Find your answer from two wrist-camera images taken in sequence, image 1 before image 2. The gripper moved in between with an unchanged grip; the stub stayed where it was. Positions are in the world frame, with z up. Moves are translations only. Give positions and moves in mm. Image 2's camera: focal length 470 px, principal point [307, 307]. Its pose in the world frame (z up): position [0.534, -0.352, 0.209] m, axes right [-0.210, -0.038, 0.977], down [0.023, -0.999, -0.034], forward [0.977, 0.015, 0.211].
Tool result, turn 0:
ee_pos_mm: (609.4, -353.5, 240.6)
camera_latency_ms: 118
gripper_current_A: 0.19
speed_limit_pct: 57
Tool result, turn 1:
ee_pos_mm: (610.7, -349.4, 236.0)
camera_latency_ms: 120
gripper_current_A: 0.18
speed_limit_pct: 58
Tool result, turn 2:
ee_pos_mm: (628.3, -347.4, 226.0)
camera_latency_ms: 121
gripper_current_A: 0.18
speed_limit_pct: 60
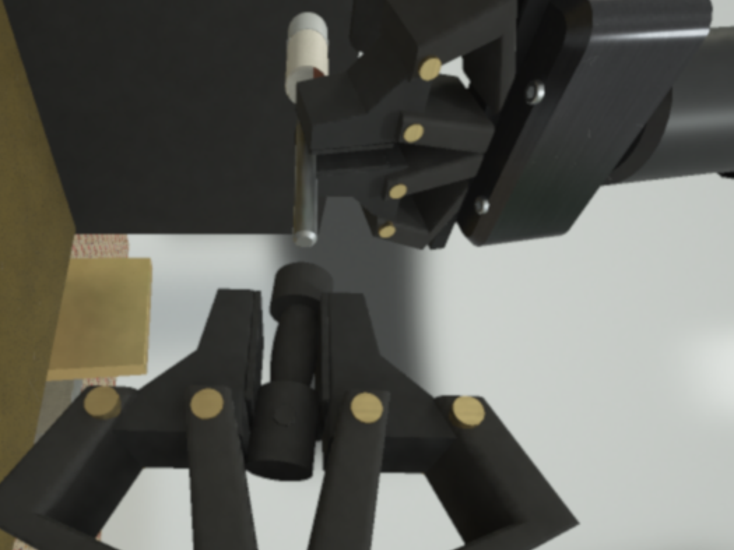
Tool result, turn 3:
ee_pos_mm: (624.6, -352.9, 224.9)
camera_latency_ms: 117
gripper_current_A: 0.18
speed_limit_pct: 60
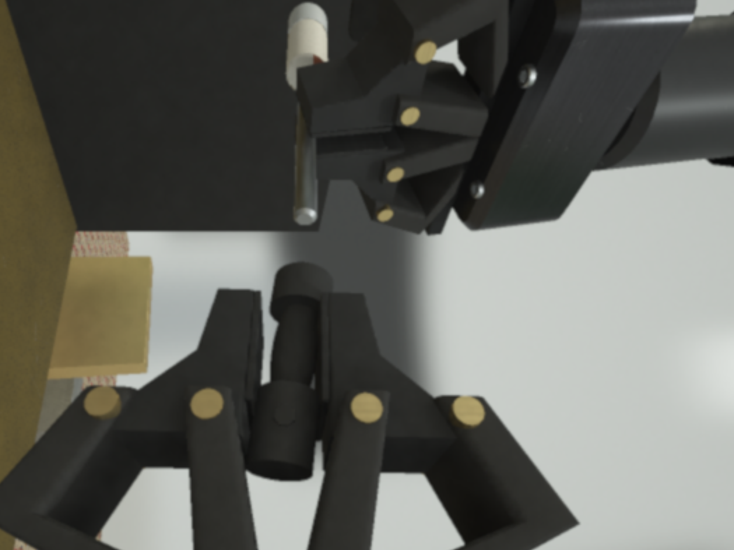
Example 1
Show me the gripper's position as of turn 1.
(610.7, -349.4, 236.0)
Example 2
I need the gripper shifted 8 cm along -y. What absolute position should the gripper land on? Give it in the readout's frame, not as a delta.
(624.6, -432.9, 224.9)
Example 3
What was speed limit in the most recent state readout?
60%
